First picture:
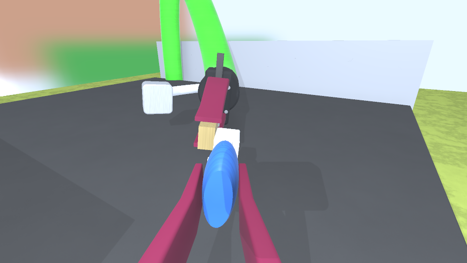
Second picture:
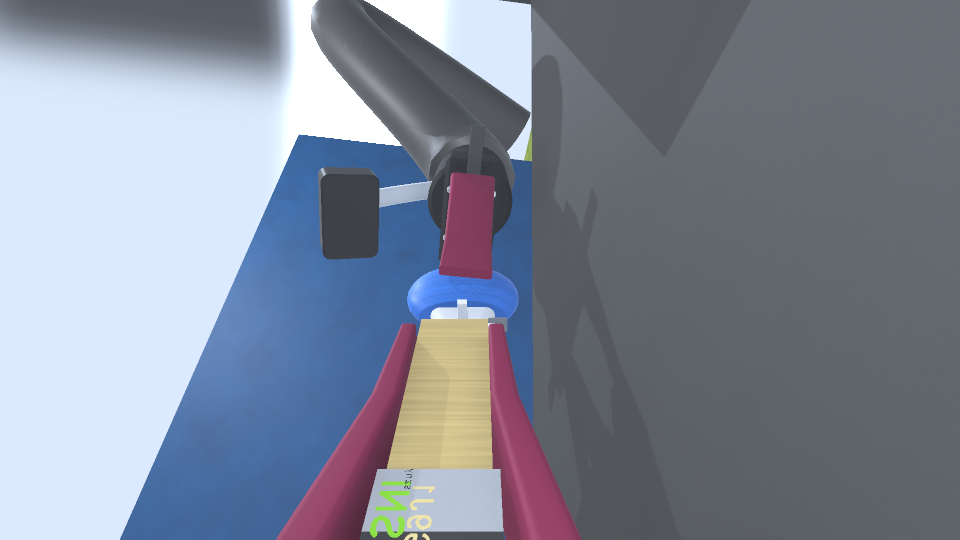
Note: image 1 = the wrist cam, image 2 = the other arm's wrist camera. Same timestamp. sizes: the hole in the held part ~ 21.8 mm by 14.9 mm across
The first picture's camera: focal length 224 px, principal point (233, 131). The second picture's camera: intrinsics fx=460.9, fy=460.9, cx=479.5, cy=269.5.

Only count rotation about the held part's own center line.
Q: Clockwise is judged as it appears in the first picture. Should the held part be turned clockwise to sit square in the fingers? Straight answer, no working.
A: no
